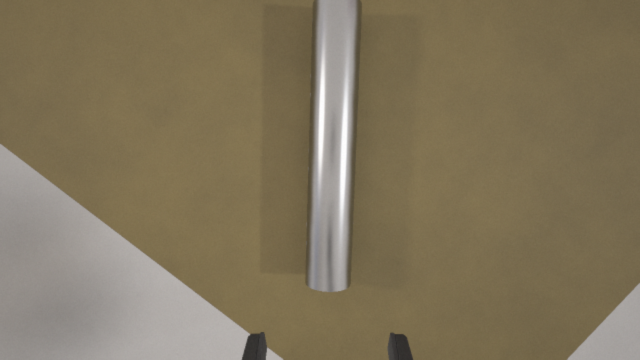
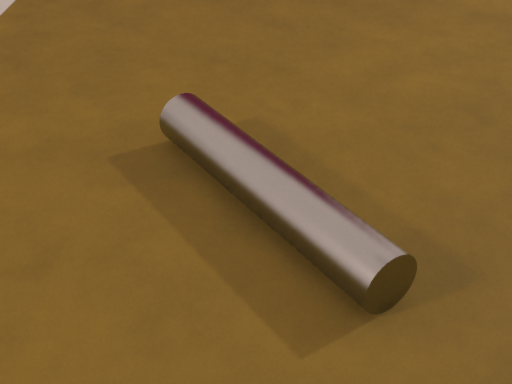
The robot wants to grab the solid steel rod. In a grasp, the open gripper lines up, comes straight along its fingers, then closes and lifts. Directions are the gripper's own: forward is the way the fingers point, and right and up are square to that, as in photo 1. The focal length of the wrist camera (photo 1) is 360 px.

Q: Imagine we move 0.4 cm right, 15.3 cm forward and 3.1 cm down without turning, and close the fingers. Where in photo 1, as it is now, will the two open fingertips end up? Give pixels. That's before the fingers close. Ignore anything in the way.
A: (302, 169) and (360, 169)

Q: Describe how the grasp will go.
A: It swings in the fingers, since they grip too far from its center of mass.
